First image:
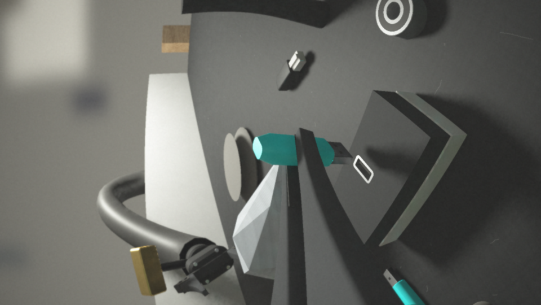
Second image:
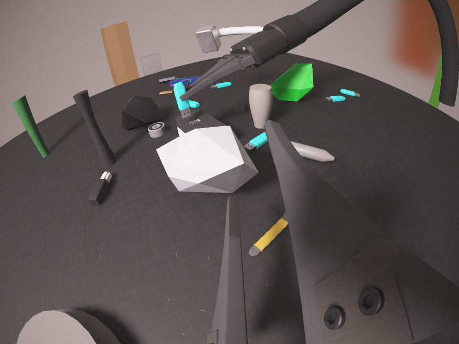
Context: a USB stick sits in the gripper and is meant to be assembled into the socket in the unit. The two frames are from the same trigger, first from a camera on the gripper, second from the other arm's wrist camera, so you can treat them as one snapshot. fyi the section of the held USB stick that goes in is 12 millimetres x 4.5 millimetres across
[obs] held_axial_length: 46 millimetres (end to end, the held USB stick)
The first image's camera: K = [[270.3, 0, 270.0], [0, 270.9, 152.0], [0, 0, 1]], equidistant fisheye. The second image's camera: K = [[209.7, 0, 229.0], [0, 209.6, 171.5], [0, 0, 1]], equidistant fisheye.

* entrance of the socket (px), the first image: (363, 169)
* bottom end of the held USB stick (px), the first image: (345, 153)
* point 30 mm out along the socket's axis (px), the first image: (312, 176)
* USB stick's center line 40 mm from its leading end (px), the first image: (271, 148)
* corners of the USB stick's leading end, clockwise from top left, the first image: (341, 142), (353, 157), (349, 164), (337, 149)
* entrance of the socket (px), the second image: (194, 121)
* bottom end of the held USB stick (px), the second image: (187, 116)
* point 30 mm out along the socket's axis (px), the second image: (191, 100)
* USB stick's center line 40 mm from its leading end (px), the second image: (179, 87)
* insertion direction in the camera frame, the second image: [0.08, 0.75, 0.66]
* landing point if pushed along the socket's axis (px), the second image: (188, 122)
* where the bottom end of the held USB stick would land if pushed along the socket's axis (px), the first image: (358, 151)
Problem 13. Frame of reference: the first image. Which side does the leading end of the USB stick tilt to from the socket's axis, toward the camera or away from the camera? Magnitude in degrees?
away, 5°
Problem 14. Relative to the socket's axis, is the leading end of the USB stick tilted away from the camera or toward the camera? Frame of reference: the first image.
away
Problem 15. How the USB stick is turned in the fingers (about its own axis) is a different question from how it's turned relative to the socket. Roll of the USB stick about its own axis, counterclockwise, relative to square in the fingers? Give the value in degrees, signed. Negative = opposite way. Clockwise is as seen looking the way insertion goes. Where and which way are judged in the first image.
5
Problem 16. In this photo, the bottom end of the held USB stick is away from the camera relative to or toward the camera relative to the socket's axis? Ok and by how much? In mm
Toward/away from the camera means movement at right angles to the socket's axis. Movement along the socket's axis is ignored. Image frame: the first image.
away, 2 mm
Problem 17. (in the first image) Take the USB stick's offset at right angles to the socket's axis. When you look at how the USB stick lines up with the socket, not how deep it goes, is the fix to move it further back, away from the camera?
No
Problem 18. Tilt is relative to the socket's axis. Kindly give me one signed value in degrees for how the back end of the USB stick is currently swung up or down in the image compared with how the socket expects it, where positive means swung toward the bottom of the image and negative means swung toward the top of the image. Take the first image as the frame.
-7°
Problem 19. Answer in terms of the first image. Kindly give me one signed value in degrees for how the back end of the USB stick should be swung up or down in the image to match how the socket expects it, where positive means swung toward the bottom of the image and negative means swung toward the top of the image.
+7°
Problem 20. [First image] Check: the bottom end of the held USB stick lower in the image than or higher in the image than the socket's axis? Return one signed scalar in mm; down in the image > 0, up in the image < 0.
-9
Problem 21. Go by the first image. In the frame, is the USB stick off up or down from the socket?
up
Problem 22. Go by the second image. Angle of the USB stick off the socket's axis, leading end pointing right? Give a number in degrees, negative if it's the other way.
4
